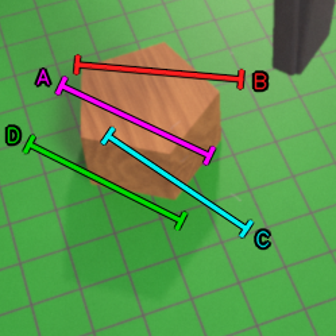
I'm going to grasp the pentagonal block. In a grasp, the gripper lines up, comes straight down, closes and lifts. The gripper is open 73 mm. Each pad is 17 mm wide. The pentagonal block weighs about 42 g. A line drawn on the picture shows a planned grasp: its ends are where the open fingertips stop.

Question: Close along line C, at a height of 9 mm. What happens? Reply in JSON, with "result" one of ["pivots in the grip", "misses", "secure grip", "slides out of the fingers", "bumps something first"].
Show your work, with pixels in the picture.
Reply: Open fingertips: (107, 135) and (246, 228)
Way in: a finger hits the pentagonal block at (81, 115).
Answer: {"result": "bumps something first"}
